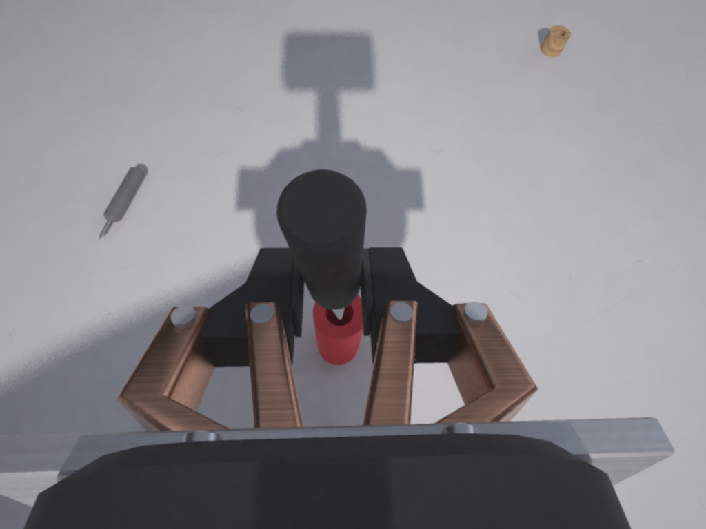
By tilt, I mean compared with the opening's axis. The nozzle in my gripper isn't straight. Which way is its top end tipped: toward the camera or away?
Toward the camera.
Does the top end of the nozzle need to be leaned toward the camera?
No
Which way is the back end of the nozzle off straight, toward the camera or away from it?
Toward the camera, by 8°.
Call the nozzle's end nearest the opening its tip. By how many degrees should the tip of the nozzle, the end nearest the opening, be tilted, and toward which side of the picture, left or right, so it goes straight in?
2° to the left
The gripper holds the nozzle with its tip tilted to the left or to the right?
The tip is tilted to the right.
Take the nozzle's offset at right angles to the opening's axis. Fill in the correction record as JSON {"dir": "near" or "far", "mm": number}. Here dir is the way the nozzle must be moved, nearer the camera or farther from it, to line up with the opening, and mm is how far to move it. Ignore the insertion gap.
{"dir": "far", "mm": 3}
